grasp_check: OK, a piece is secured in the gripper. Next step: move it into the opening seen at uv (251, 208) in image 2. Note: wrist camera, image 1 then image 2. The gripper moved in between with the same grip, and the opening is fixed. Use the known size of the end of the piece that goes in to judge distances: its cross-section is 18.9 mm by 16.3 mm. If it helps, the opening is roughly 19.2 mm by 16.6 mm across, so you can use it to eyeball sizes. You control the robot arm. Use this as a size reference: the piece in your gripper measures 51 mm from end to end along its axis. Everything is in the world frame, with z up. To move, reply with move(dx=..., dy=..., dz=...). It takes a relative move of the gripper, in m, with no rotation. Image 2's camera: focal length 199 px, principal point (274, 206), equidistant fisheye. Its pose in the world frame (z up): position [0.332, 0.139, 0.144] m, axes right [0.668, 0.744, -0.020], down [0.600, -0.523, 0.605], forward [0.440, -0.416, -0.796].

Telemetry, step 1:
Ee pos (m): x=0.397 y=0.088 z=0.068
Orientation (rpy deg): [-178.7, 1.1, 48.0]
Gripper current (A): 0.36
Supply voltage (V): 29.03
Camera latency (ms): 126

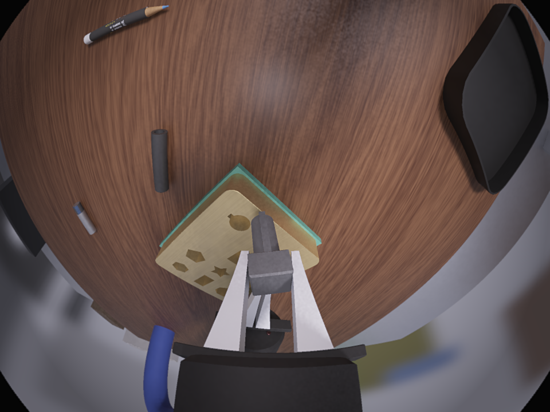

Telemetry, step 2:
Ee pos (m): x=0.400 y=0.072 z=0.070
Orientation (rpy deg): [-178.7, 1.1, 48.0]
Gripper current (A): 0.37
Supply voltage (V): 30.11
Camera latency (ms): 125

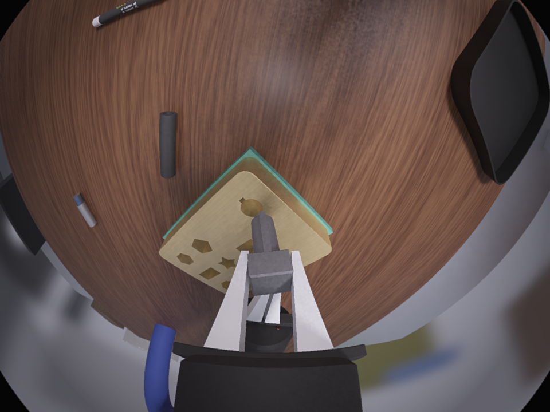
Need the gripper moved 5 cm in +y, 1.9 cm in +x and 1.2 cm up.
move(dx=0.019, dy=0.050, dz=0.012)
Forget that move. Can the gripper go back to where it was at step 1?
move(dx=-0.003, dy=0.016, dz=-0.002)
